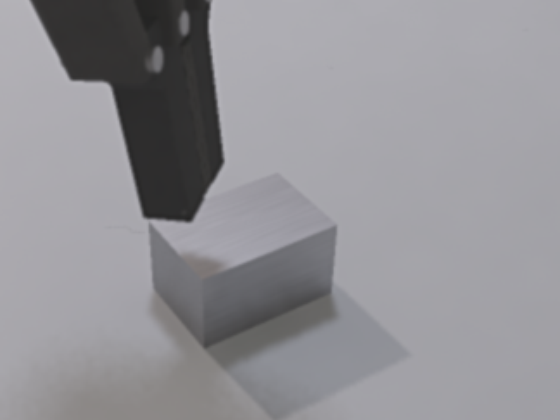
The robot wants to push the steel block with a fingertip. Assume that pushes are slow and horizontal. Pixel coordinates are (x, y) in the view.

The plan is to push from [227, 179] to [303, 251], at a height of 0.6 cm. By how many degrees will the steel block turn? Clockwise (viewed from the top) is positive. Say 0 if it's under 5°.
53
